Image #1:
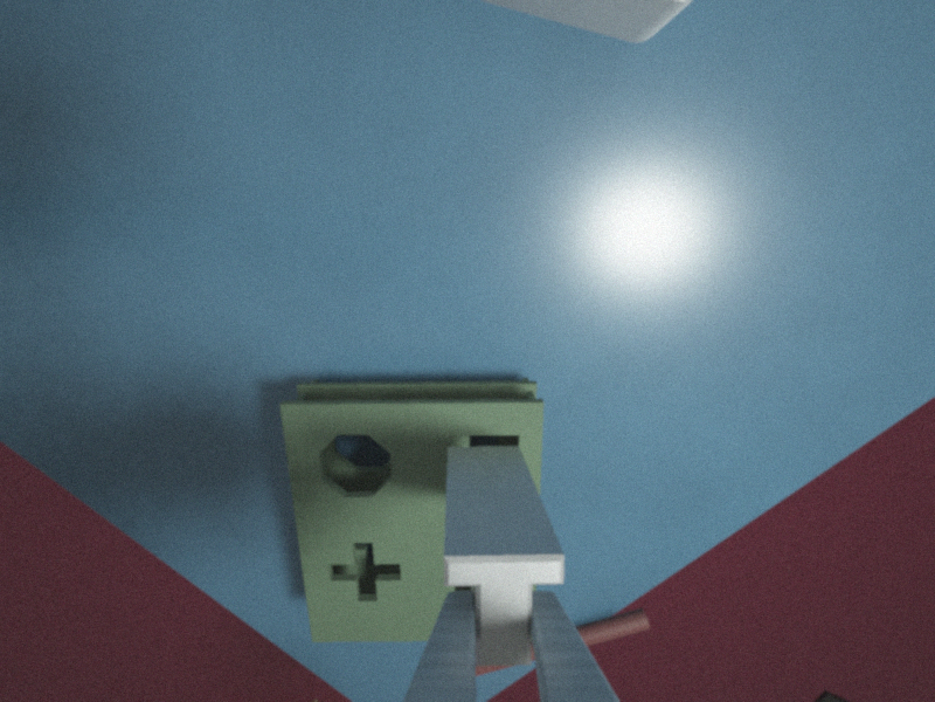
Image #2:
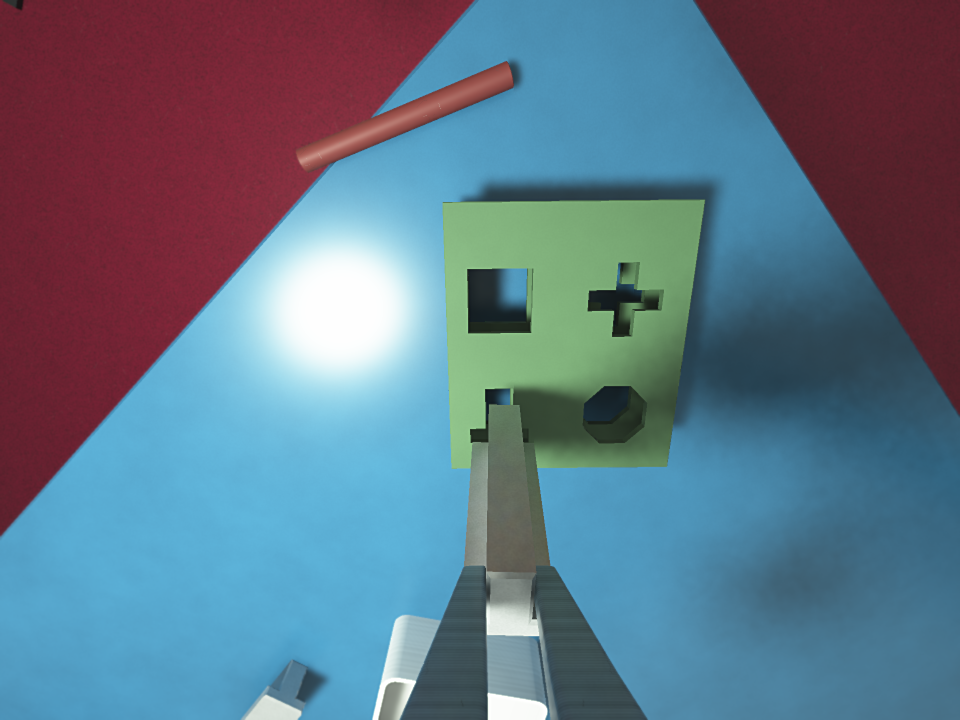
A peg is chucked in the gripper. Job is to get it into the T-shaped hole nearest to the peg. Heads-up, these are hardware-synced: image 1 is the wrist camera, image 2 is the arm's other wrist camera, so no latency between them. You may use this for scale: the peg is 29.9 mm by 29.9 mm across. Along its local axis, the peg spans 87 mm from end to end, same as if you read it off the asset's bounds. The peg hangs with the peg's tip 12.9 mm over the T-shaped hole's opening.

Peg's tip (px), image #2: (503, 429)
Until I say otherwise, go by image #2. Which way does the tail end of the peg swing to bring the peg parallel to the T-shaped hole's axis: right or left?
Right
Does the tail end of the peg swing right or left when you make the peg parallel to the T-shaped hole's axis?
Right
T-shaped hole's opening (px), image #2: (499, 416)
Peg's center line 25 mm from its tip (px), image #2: (504, 465)
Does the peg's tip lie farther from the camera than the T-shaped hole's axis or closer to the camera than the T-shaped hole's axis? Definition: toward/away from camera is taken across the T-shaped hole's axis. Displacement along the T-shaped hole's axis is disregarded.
Farther
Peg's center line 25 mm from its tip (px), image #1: (487, 505)
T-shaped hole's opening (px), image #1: (485, 465)
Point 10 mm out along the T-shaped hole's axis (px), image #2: (500, 425)
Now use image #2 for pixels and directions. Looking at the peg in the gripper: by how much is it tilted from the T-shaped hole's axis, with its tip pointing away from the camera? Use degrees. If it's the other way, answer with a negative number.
-10
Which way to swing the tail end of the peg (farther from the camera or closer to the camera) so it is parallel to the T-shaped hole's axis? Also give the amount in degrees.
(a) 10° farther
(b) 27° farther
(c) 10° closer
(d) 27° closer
c
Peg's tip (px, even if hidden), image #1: (483, 479)
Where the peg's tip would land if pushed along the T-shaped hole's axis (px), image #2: (502, 417)
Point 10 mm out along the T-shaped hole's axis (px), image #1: (486, 477)
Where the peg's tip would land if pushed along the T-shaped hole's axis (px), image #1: (482, 463)
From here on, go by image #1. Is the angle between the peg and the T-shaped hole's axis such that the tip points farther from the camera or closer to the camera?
Farther
